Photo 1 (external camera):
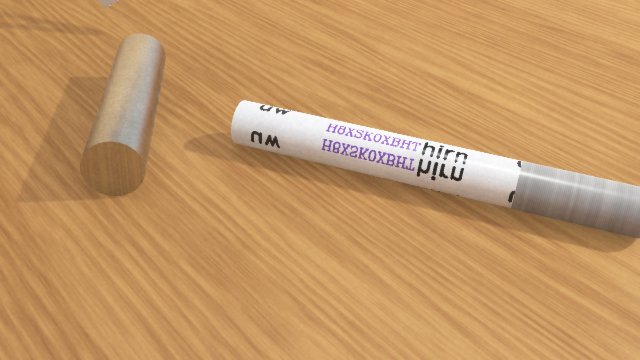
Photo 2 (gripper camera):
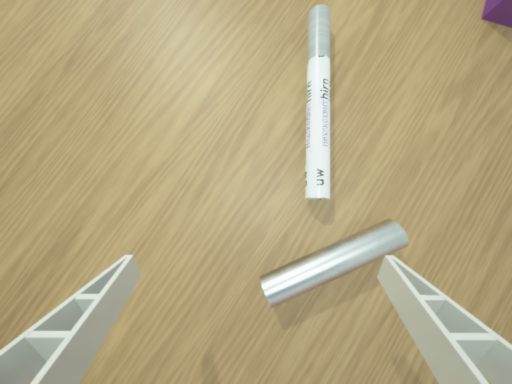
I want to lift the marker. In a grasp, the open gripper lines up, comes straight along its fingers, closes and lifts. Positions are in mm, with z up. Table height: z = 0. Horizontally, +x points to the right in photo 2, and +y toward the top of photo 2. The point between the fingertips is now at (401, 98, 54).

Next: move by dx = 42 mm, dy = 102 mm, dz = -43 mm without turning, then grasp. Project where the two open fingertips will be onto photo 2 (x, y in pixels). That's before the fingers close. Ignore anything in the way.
(239, 103) and (395, 102)

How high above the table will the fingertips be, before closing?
11 mm

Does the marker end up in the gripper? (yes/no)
yes

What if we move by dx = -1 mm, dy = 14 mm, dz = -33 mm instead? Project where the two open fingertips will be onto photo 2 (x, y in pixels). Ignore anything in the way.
(167, 229) and (346, 229)

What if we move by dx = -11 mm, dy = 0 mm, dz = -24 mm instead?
(142, 256) and (336, 257)

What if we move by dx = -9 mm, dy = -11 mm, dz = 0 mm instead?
(114, 291) and (361, 291)

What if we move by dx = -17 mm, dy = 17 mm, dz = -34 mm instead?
(142, 225) and (318, 225)

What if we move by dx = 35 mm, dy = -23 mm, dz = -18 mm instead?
(220, 304) and (432, 305)
